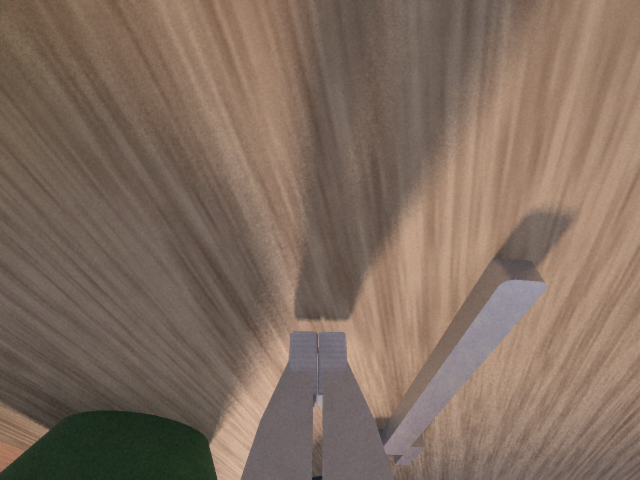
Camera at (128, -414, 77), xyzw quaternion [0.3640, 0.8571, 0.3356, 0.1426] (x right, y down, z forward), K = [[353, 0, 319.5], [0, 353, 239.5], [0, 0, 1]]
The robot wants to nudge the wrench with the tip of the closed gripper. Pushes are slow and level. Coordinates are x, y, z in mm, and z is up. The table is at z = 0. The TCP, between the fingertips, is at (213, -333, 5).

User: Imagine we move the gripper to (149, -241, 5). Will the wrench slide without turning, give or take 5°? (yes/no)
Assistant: no

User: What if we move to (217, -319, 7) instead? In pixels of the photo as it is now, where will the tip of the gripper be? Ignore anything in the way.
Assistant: (337, 362)
